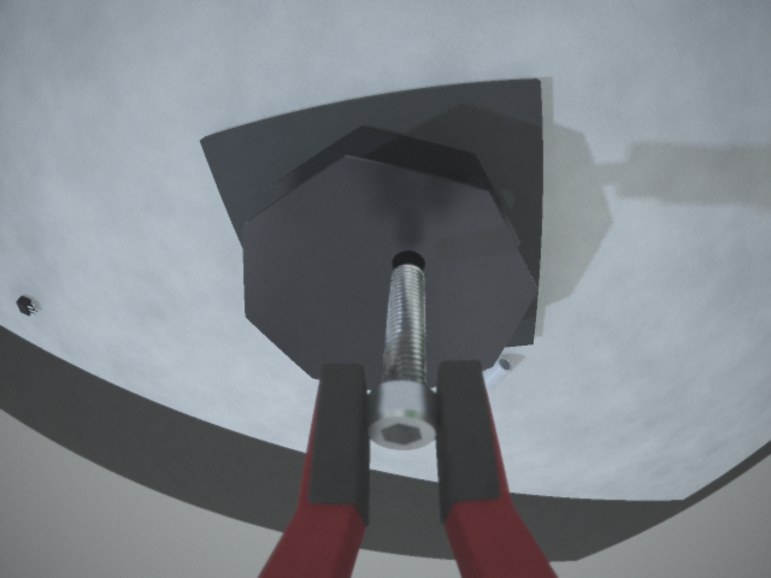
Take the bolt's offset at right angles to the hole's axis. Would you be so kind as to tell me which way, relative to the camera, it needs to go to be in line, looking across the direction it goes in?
Away from the camera
